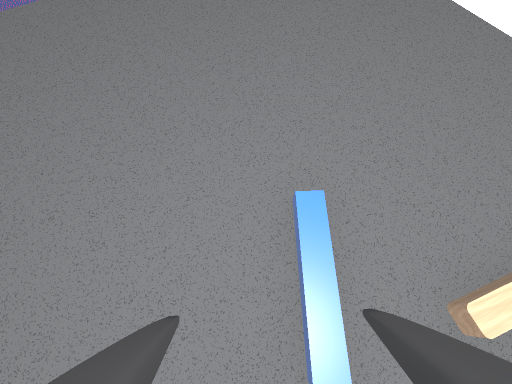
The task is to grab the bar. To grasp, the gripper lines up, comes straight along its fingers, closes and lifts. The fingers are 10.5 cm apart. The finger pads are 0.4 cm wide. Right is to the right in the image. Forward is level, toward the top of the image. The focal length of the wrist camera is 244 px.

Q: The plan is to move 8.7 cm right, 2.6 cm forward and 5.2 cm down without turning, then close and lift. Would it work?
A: No

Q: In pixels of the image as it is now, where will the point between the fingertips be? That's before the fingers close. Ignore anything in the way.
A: [373, 276]

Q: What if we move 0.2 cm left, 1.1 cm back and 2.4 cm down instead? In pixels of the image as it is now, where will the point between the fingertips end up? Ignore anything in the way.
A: [266, 333]

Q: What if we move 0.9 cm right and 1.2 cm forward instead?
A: [286, 292]
